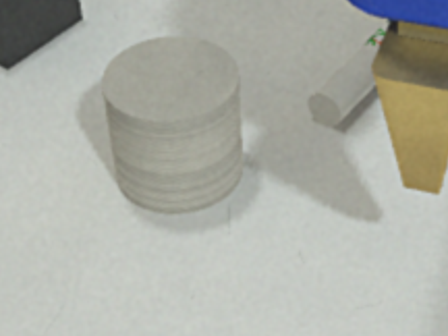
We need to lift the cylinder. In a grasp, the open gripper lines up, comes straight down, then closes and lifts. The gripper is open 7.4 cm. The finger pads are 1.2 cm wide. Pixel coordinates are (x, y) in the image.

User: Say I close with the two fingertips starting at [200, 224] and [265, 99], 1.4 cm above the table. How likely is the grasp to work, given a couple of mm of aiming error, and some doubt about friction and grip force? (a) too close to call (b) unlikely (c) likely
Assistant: b
